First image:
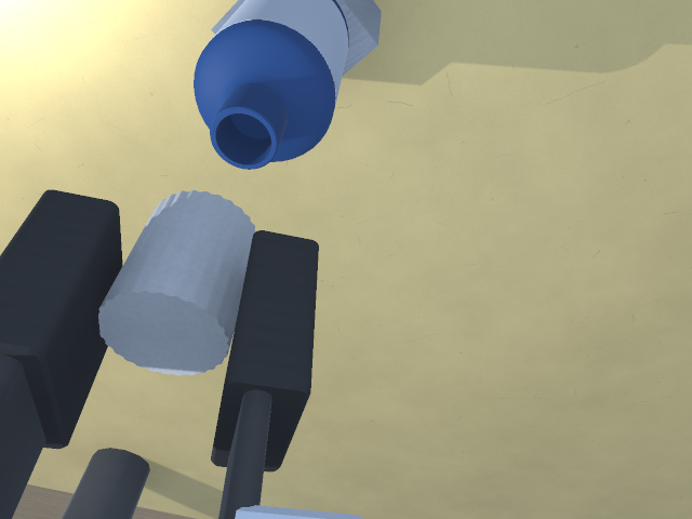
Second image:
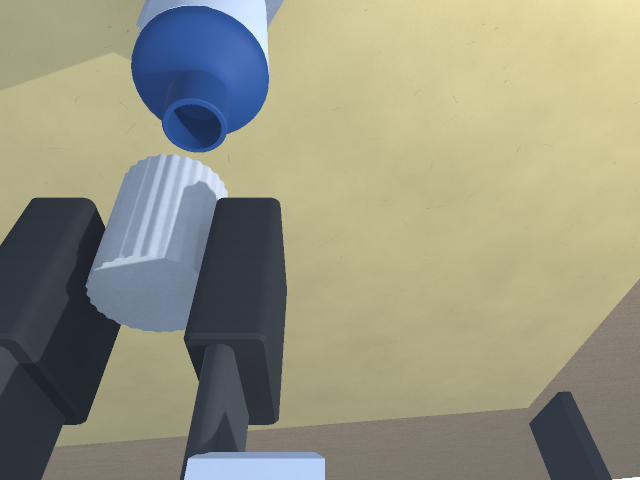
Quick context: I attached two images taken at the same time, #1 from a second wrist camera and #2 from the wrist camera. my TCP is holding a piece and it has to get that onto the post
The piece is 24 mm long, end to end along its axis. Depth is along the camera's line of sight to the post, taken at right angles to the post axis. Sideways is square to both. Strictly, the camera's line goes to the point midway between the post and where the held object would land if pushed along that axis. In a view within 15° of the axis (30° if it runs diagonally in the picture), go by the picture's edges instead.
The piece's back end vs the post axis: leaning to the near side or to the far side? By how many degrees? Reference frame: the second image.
1 deg to the near side
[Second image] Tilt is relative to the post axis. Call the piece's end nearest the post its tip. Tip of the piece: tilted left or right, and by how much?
Right by 2°
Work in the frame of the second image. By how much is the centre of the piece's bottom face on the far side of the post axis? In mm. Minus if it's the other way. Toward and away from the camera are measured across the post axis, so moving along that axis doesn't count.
-3.9
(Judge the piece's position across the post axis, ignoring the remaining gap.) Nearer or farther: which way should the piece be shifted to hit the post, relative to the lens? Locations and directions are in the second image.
Farther
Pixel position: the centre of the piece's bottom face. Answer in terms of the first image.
(205, 234)
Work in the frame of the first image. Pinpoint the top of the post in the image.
(243, 140)
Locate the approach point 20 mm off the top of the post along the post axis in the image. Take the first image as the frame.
(219, 189)
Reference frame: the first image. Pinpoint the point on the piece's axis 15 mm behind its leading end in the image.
(181, 293)
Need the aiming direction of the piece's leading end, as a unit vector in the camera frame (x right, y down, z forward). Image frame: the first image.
[0.05, -0.67, 0.74]
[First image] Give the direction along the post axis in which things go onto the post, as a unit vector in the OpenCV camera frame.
[0.08, -0.65, 0.76]
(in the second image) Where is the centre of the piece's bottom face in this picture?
(176, 195)
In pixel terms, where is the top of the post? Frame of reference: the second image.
(194, 127)
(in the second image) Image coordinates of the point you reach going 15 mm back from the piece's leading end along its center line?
(163, 255)
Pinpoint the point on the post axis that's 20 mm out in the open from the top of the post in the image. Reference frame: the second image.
(186, 182)
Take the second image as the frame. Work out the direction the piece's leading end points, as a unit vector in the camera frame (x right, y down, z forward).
[-0.06, -0.72, 0.69]
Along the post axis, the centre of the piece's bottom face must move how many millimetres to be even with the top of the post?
28.6 mm
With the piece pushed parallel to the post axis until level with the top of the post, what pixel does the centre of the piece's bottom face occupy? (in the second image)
(190, 112)
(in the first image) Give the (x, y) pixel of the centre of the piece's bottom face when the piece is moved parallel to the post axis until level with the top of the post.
(242, 156)
